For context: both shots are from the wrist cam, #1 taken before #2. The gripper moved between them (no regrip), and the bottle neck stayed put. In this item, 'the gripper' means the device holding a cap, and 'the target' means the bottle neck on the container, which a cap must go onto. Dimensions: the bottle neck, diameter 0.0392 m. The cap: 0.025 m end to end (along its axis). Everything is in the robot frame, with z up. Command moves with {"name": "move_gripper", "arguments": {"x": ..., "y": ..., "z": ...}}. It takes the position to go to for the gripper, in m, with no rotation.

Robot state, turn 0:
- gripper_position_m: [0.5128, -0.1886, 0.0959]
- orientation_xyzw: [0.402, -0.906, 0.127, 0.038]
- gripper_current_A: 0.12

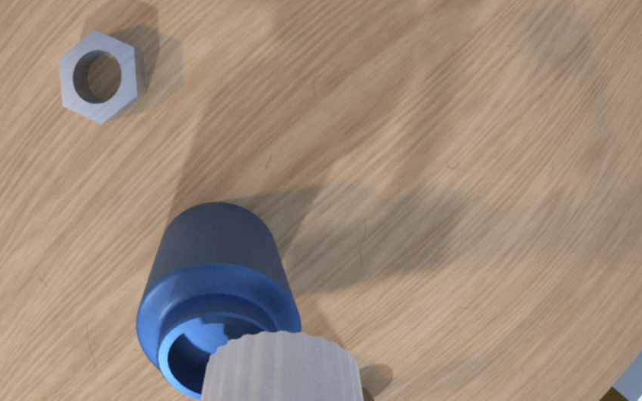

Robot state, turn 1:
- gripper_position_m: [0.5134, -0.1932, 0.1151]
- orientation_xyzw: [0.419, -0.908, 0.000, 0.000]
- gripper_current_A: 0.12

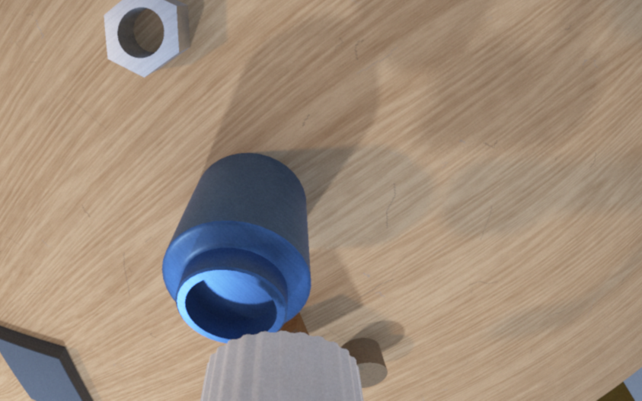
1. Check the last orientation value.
[0.419, -0.908, 0.000, 0.000]
